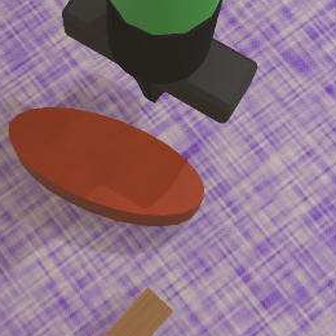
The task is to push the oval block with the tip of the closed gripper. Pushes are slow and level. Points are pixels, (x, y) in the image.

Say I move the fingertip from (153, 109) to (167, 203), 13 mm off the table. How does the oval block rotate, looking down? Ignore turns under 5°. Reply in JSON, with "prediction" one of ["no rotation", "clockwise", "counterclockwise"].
{"prediction": "clockwise"}
